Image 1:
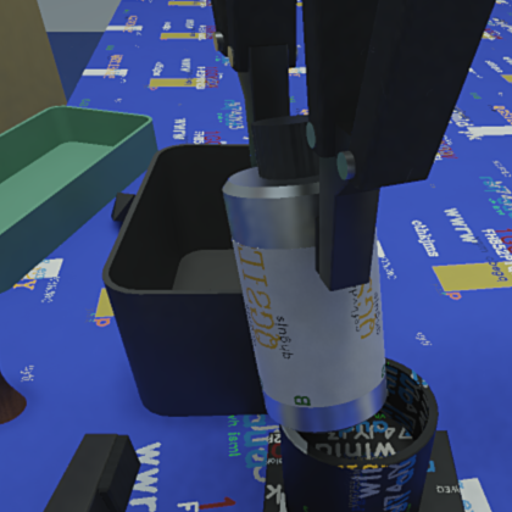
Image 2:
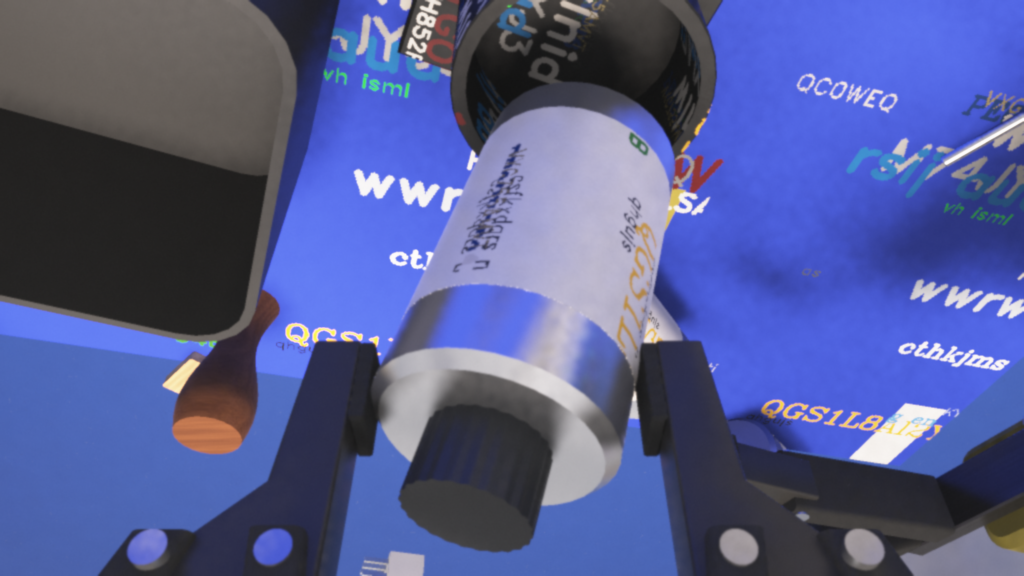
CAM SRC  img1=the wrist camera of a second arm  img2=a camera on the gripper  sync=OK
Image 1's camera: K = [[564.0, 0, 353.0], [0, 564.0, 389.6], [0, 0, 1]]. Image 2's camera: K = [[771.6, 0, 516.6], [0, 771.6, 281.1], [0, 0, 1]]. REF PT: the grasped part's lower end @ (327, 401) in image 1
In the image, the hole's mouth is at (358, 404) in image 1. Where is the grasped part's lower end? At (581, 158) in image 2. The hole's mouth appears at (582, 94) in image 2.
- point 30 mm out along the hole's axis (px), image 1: (363, 333)
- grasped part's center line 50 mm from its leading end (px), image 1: (306, 247)
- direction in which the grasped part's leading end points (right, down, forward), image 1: [0.09, 0.85, 0.52]
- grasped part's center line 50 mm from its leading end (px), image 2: (522, 341)
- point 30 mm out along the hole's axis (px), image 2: (592, 187)
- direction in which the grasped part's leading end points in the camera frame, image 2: [0.25, -0.70, 0.66]
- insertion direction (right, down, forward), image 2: [0.00, -0.71, 0.70]
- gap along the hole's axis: 6.0 mm
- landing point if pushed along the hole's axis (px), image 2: (580, 142)
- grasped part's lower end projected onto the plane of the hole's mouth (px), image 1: (326, 414)
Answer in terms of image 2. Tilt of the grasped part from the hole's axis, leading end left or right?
right
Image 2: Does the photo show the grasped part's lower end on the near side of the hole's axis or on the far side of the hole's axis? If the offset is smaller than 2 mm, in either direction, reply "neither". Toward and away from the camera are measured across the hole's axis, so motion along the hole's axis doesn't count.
far side
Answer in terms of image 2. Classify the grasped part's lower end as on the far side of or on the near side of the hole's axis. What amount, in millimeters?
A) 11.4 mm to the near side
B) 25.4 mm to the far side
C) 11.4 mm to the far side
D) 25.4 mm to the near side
C
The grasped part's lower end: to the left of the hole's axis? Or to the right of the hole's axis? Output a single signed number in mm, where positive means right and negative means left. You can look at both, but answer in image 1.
-10.3
